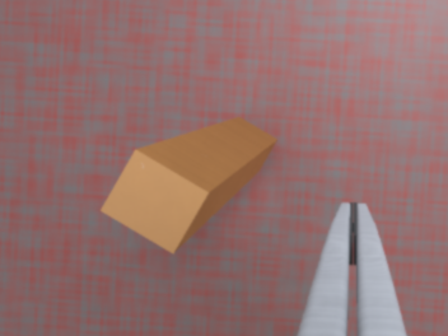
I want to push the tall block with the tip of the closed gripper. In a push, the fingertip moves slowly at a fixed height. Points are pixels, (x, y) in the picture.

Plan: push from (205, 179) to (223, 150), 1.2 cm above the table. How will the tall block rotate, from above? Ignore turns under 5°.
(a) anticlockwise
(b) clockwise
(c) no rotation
b

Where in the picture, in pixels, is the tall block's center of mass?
(216, 164)

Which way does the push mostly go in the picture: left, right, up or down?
up
